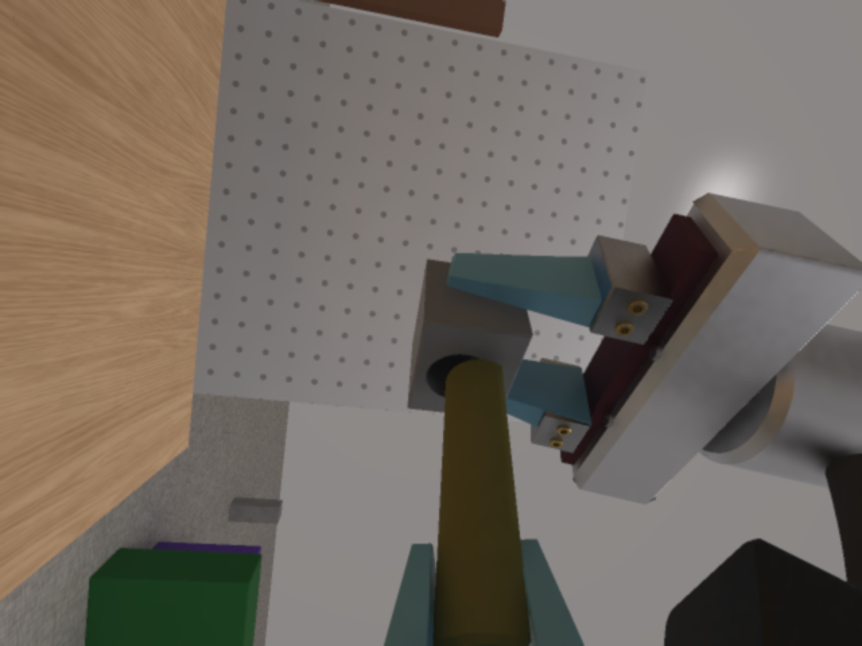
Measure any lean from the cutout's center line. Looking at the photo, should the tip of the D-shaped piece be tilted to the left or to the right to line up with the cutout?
To the left.

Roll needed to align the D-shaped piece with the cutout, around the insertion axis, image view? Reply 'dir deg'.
cw 5

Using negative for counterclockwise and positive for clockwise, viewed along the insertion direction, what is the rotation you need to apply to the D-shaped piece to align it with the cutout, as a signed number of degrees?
+5°

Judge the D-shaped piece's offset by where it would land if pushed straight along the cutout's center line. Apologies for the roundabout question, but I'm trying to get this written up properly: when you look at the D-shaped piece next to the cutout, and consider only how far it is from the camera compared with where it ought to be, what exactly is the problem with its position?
It's too far from the camera

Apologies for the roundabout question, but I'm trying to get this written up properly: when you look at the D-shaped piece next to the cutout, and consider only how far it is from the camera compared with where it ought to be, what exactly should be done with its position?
Move it closer to the camera

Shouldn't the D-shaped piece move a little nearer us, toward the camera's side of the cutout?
Yes

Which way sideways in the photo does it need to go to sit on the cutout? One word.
left

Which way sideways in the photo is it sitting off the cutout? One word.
right

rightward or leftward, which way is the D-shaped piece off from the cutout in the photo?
rightward

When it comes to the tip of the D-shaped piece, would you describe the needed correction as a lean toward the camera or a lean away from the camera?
Toward

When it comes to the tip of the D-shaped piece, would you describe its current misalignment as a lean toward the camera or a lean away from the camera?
Away

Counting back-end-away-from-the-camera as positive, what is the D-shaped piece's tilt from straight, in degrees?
-4 degrees
